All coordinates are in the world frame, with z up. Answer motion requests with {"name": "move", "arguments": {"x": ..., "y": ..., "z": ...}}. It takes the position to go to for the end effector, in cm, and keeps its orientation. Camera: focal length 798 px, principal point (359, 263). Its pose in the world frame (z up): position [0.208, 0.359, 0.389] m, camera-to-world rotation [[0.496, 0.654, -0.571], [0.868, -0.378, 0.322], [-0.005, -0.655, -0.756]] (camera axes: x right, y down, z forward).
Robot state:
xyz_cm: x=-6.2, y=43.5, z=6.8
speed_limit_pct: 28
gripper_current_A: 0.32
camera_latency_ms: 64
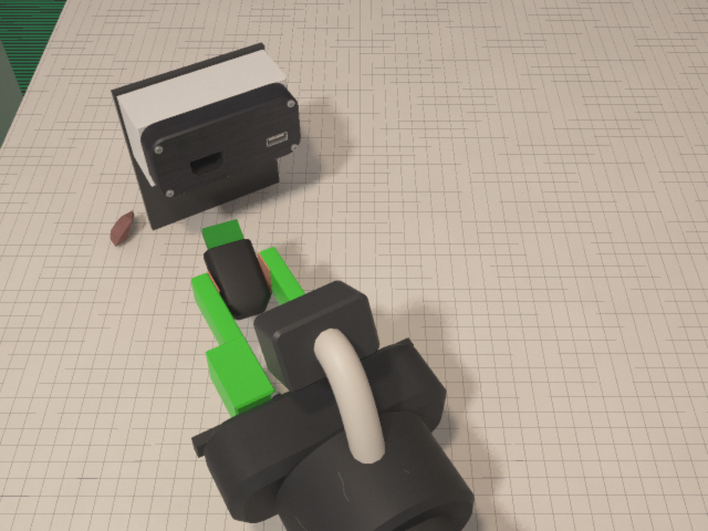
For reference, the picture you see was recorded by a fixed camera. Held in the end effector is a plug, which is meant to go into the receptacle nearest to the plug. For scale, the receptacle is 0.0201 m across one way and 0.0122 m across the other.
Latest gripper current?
0.32 A
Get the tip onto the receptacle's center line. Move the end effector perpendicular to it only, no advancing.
{"name": "move", "arguments": {"x": -6.2, "y": 44.8, "z": 7.3}}
